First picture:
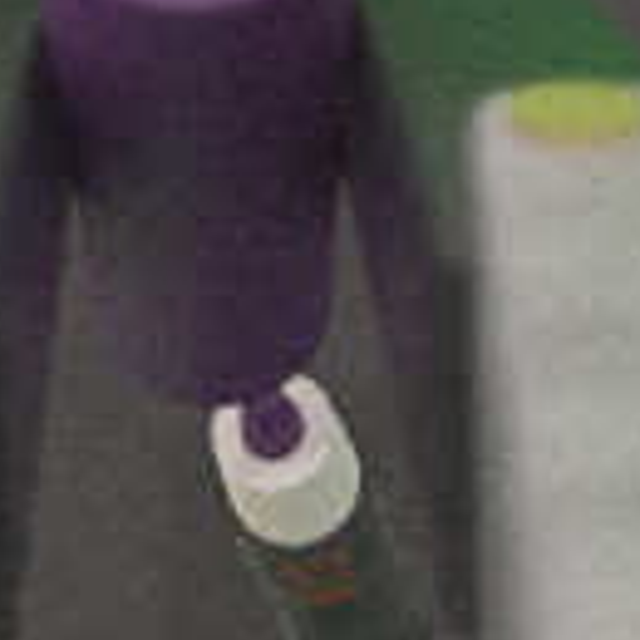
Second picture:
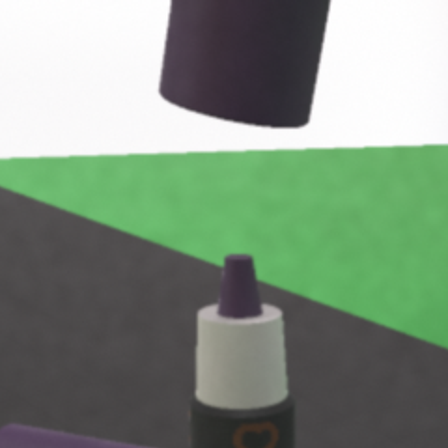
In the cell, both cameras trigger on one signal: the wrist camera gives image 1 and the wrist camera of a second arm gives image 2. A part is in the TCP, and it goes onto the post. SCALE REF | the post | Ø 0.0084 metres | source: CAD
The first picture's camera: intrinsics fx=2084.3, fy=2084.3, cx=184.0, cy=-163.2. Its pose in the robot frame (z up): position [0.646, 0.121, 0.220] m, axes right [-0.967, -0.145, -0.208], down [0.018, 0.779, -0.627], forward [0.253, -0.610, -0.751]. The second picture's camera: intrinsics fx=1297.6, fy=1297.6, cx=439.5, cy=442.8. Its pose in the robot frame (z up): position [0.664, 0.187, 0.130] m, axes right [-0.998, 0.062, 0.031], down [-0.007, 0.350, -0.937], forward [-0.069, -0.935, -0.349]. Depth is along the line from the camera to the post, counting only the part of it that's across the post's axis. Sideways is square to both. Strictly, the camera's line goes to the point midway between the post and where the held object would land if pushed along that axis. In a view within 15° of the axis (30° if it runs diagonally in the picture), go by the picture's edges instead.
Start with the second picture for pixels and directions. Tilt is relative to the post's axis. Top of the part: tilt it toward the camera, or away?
Away
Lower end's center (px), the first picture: (213, 294)
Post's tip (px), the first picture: (257, 393)
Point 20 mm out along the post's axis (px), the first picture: (188, 230)
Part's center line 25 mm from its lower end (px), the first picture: (202, 71)
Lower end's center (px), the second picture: (234, 109)
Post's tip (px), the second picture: (238, 256)
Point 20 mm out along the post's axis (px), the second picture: (233, 23)
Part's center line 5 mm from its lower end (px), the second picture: (243, 50)
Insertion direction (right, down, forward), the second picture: [-0.03, 0.94, 0.35]
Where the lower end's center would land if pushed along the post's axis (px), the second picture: (237, 256)
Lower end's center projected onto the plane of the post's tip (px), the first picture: (256, 395)
